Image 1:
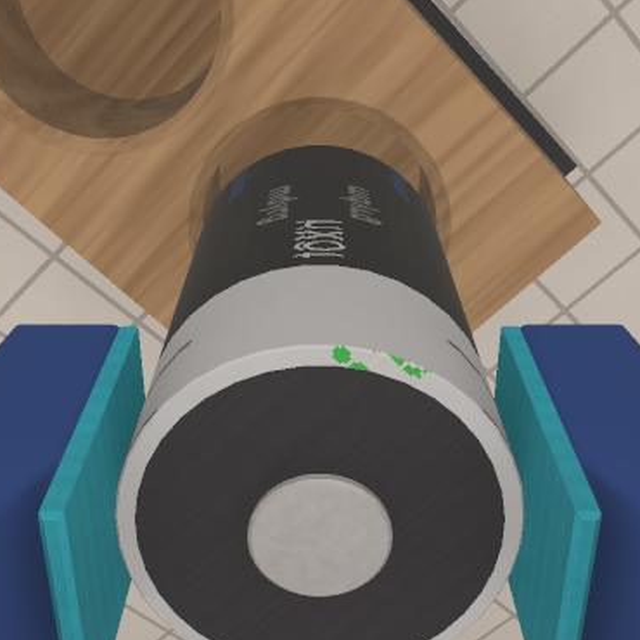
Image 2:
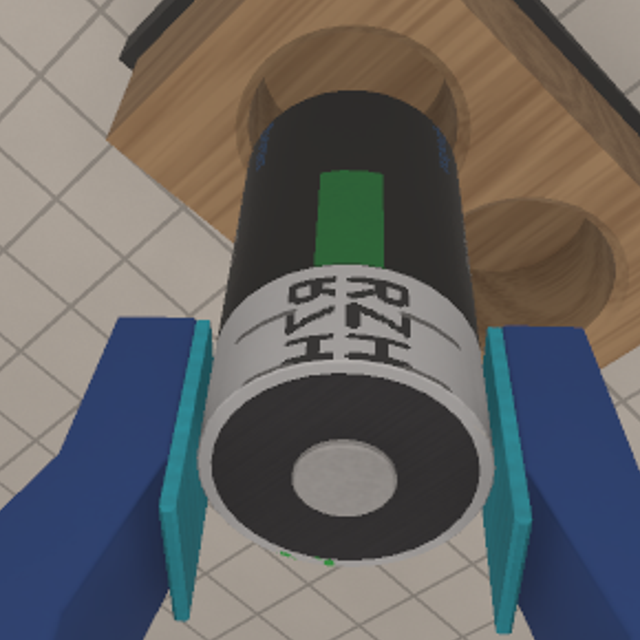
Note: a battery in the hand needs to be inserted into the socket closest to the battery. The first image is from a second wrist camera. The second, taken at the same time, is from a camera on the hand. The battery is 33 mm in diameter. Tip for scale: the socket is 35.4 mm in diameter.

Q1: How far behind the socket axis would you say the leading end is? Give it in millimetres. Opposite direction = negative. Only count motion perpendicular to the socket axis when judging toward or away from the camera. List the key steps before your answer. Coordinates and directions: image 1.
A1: Image 1: leading end at [319, 266], socket at [319, 232]
Image 2: leading end at [351, 184], socket at [352, 136]
Let g be the gap along the axis, d the offset away from image 1's camera, and s the offset to the right in image 1
s ≈ -0.1 mm
In image 1 it looks 4.6 mm out along the axis: 0.32 g + 0.95 d = 4.6
In image 2 it looks 7.5 mm out along the axis: 0.48 g - 0.88 d = 7.5
Solving: g = 15.1 mm, d = -0.3 mm
Final answer: -0.3
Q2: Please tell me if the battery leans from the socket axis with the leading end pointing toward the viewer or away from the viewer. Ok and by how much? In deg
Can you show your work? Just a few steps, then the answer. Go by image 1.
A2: If it were straight, the battery would be seen about 21° from end-on
It's seen about 20° from end-on
Its rear end leans 21 - 20 = 1° toward the viewer, so its leading end points away from the viewer
Final answer: Away, 1 deg
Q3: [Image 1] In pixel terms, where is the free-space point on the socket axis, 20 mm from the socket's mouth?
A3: [319, 281]
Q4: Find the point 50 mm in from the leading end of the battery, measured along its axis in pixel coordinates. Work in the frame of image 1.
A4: [319, 460]
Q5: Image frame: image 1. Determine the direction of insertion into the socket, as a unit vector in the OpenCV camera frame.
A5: [0.00, -0.48, 0.88]
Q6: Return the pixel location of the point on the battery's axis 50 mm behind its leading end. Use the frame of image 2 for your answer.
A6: [346, 405]
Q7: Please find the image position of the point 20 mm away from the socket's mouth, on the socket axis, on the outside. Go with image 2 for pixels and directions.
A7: [350, 200]
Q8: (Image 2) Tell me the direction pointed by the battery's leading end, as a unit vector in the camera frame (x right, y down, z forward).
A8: [0.06, -0.60, 0.79]
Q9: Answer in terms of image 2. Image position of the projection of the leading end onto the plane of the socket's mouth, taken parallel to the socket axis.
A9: [352, 137]
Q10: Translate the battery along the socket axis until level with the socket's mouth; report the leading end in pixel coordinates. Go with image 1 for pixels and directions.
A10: [319, 230]
